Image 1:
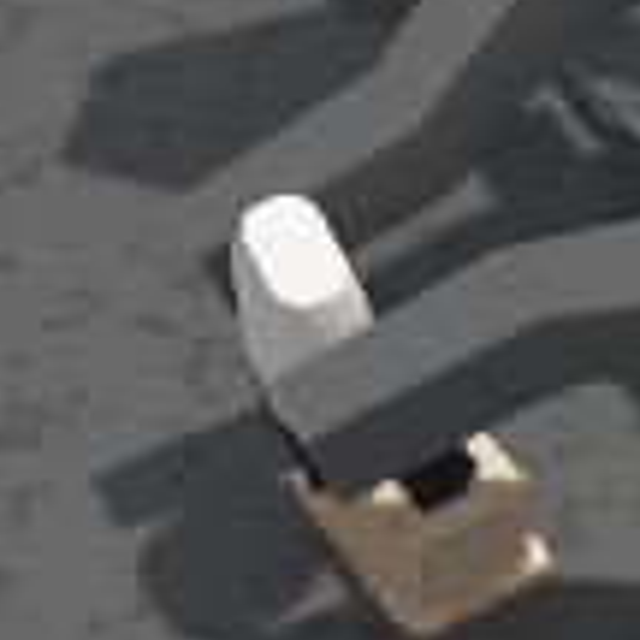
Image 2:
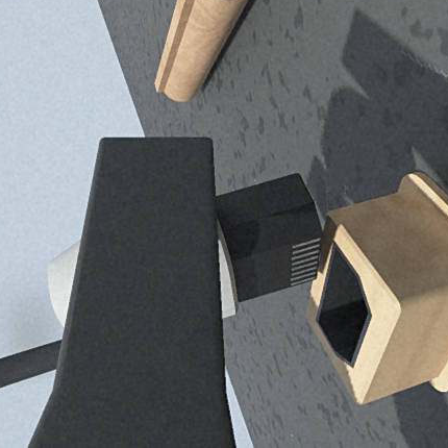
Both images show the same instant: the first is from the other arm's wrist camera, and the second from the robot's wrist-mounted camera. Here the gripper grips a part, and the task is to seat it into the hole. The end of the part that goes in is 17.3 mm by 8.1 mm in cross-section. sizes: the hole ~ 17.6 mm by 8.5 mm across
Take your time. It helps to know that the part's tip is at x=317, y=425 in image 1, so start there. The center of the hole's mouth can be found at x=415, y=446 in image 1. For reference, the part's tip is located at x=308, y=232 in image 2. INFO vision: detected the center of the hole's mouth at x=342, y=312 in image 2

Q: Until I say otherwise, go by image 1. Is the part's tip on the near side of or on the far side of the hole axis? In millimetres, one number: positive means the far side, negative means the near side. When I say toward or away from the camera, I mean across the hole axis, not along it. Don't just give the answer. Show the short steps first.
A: Image 1: tip at x=317, y=425, hole at x=415, y=446
Image 2: tip at x=308, y=232, hole at x=342, y=312
Let g be the gap along the axis, d the offset away from image 1's camera, and s the offset to the right in image 1
s ≈ -11.0 mm
In image 1 it looks 3.1 mm out along the axis: 0.66 g + 0.75 d + 0.02 s = 3.1
In image 2 it looks 0.3 mm out along the axis: 0.92 g - 0.4 d = 0.3
Solving: g = 1.6 mm, d = 3.0 mm
So: 3.0
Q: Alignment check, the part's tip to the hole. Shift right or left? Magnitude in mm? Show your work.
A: Tip at x=317, y=425, hole at x=415, y=446
Gap along the axis ≈ 1.6 mm
Pushed straight in, it lands at x=318, y=434
Its miss has a component of 95.9 px left
Scale that way ≈ 8.71 px/mm
Offset = 95.9 / 8.71 = 11.0 mm
So: right, 11.0 mm
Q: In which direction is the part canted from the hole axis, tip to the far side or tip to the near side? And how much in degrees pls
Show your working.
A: If it were straight, the part would be seen about 42° from end-on
It's seen about 33° from end-on
Its back end leans 42 - 33 = 9° to the near side, so its tip points to the far side
So: far side, 9 degrees
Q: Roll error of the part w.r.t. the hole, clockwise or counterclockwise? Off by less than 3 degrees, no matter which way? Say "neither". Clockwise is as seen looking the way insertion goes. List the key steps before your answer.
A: Across its tip, its midline runs from x=284, y=438 to x=349, y=412
Matched to the hole, that would run from x=286, y=442 to x=347, y=409
So it's rolled about 8° clockwise
So: clockwise
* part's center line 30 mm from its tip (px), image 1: x=297, y=271
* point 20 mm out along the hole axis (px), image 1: x=407, y=324
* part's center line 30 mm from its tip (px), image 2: x=95, y=295
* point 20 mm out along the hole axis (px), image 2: x=201, y=356
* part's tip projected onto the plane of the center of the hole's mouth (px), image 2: x=319, y=230
